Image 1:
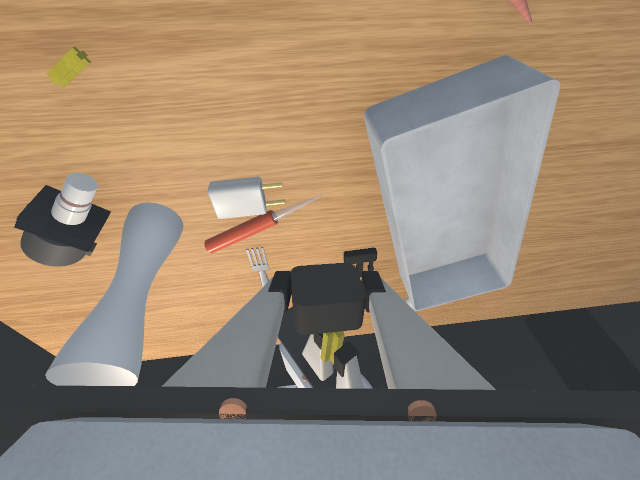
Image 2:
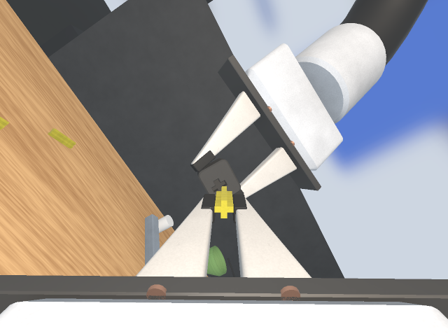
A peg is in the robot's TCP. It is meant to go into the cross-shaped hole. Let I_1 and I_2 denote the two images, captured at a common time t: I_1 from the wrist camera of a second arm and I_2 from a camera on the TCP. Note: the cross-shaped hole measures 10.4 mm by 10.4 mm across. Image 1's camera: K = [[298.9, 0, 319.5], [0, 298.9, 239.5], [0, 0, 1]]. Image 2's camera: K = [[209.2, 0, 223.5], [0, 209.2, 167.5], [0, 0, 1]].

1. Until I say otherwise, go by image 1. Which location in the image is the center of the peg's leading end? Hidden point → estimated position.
[334, 327]

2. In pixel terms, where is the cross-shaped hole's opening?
[330, 307]

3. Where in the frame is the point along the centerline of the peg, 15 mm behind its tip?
[331, 344]

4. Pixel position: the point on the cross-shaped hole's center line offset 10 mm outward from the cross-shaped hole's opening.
[329, 324]

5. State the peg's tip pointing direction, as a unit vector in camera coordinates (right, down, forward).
[0.05, -0.73, -0.69]

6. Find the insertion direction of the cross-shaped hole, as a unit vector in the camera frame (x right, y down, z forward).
[0.03, -0.85, -0.53]

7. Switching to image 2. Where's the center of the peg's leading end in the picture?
[224, 193]

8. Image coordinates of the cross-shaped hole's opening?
[219, 186]

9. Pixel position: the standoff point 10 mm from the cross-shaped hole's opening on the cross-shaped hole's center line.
[221, 189]

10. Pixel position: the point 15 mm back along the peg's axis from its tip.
[224, 201]

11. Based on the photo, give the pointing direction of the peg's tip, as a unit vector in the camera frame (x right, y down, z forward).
[0.00, -0.20, 0.98]

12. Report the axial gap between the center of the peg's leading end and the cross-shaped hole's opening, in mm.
13

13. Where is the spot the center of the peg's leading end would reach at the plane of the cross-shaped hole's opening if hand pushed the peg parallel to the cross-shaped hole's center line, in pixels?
[221, 189]

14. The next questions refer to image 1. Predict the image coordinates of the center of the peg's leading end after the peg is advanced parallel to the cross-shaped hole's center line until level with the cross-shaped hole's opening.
[336, 307]

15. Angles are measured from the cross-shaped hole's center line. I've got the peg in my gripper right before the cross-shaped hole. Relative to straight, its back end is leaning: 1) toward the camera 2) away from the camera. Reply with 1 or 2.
2

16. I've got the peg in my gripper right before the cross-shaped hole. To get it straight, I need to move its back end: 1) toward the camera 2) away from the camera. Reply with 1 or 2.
1

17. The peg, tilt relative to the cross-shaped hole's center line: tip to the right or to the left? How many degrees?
3 degrees right

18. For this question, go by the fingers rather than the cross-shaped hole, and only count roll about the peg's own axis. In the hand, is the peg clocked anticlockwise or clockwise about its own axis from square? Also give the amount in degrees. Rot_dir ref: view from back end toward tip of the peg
0 degrees

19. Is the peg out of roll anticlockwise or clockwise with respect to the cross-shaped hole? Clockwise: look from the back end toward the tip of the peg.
Clockwise
